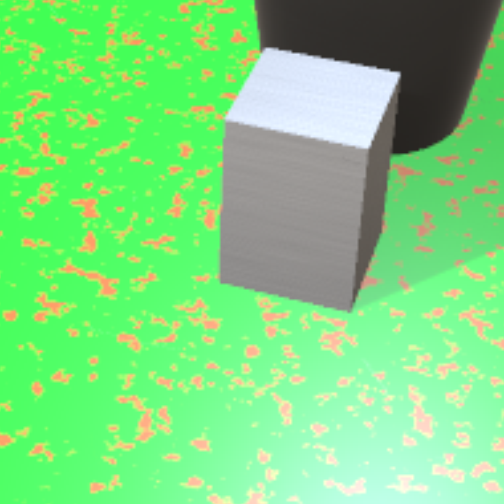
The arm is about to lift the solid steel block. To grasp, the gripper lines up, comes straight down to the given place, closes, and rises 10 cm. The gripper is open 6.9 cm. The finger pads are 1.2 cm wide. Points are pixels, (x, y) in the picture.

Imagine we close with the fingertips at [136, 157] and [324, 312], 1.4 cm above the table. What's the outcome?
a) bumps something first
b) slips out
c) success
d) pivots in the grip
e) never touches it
b
